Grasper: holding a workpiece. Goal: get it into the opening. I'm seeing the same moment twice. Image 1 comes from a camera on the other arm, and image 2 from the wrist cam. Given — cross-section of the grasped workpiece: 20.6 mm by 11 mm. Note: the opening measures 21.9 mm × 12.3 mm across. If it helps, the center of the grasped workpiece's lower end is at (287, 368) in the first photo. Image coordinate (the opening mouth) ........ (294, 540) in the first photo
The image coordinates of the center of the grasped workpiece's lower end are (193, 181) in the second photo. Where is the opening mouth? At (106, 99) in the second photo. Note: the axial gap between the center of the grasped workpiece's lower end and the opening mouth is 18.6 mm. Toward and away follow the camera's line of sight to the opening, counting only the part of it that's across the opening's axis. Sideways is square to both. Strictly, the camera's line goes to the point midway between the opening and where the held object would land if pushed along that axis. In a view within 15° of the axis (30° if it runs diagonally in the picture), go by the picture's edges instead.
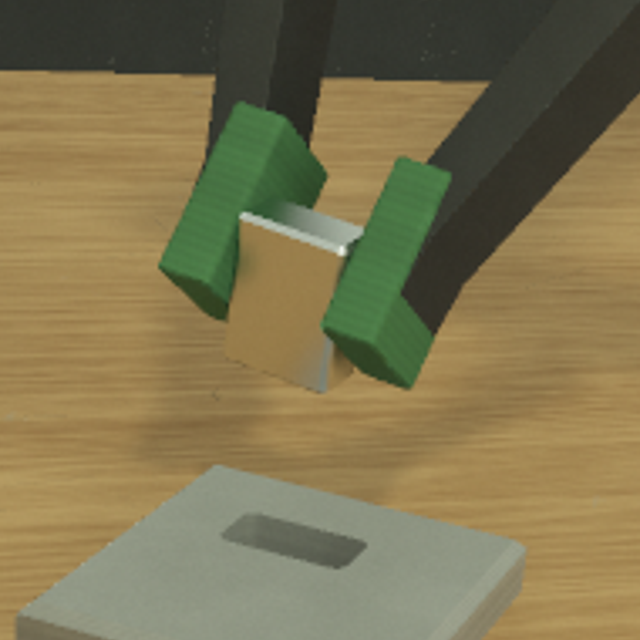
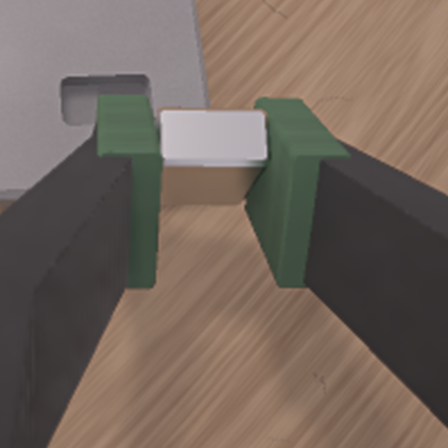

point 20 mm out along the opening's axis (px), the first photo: (304, 425)
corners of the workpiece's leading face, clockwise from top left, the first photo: (226, 359), (254, 341), (348, 376), (322, 395)
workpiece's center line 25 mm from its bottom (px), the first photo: (305, 234)
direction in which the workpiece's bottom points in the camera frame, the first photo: [-0.16, 0.87, 0.46]
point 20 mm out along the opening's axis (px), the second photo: (117, 69)
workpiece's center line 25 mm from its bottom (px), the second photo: (212, 139)
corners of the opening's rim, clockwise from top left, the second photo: (59, 77), (149, 73), (154, 121), (62, 126)
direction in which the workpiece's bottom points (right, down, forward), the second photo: [-0.01, 0.39, 0.92]
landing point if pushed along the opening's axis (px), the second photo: (175, 198)
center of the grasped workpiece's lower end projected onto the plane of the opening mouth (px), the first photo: (278, 468)
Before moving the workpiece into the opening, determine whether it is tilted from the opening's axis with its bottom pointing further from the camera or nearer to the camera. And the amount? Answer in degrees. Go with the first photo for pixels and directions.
further, 7°
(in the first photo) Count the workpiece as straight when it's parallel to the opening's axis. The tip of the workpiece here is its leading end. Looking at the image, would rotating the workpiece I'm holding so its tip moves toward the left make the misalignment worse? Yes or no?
Yes
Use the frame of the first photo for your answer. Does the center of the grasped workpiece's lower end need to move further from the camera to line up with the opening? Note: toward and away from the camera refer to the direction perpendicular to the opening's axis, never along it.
no
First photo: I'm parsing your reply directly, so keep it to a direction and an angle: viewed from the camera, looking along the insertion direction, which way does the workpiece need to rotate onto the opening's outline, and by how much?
counterclockwise 6°
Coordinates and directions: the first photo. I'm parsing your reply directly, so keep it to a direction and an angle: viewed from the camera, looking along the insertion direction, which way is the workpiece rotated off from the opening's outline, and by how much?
clockwise 6°
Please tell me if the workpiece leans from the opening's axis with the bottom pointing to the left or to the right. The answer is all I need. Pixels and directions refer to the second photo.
right
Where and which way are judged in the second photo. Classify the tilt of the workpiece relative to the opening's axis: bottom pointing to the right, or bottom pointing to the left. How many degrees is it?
right, 7°
